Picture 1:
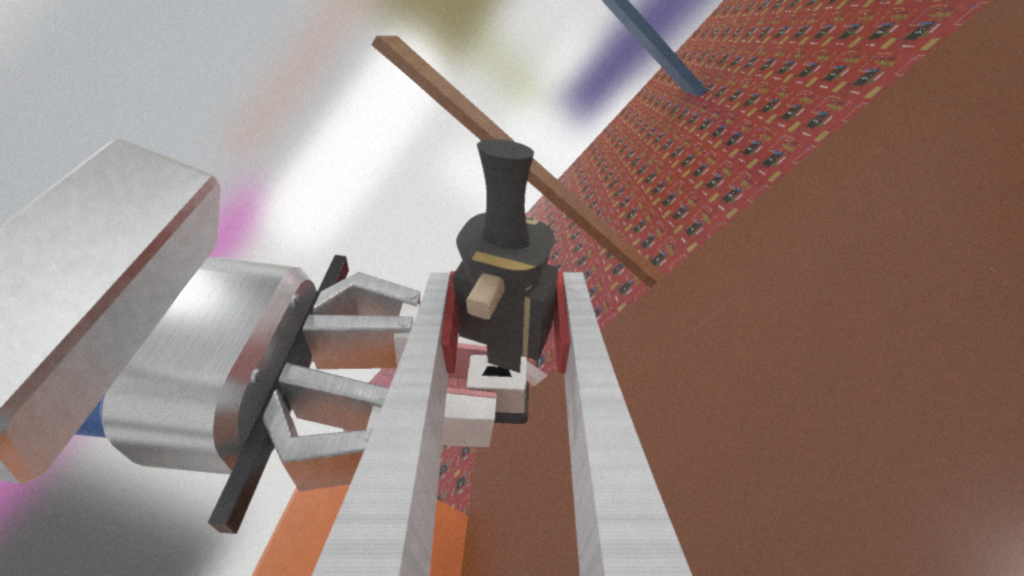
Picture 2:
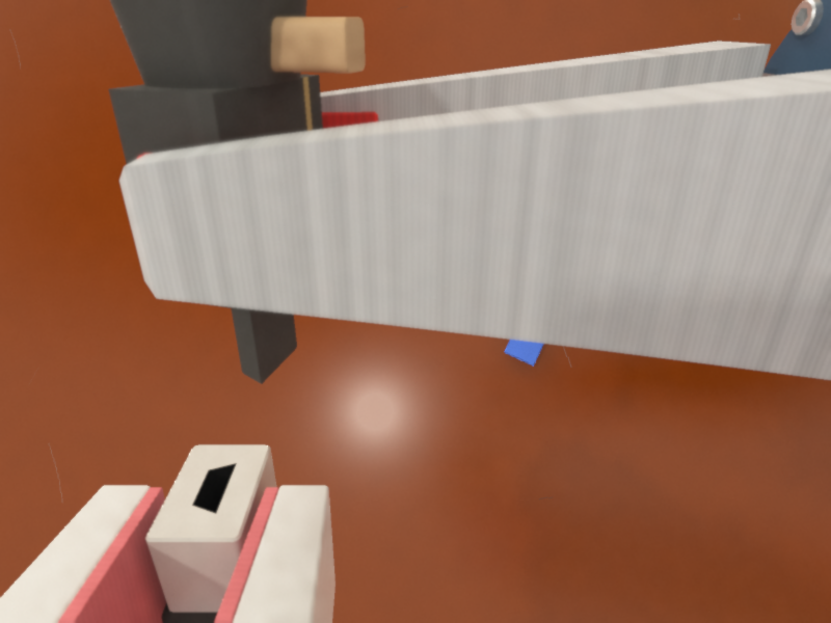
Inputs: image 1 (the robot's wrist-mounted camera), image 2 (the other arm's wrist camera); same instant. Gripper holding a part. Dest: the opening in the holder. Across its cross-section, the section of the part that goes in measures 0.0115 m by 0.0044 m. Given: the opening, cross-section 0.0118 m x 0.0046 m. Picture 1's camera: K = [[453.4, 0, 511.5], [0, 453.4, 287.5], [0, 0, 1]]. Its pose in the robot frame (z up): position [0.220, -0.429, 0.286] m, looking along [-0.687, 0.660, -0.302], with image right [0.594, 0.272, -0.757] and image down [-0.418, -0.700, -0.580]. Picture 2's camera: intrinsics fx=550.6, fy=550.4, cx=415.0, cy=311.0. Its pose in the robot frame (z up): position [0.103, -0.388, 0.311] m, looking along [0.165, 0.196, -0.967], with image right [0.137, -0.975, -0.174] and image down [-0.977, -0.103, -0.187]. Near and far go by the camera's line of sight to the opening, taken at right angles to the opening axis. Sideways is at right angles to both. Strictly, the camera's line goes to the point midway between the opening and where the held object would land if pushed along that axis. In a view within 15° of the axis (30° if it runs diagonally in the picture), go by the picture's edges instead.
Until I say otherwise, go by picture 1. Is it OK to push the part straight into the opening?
Not yet. Turn the part 17 deg counterclockwise, as seen from its back end. Move the part 3.3 mm left and 11.7 mm away from the camera. Then slide it straight in.

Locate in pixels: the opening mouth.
(497,371)

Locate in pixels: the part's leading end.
(506,363)

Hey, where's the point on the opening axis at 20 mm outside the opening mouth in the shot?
(495,339)

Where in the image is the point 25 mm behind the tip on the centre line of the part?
(506,314)

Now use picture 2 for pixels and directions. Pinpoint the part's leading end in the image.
(268,363)

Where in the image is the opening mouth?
(213,487)

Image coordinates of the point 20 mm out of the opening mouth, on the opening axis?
(191,393)

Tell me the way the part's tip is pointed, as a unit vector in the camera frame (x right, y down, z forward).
[0.00, 0.89, 0.46]

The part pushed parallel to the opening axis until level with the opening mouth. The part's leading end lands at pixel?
(284,468)

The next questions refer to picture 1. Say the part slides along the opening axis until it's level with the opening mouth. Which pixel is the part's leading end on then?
(506,398)
